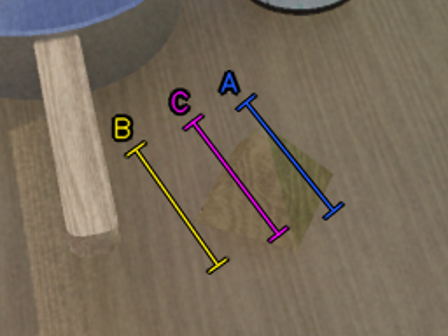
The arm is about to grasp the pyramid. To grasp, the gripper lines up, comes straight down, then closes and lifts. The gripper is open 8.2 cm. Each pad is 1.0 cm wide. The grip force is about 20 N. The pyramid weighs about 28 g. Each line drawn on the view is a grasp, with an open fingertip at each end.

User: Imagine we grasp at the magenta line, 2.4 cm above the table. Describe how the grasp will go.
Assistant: It slips out of the fingers as they lift.
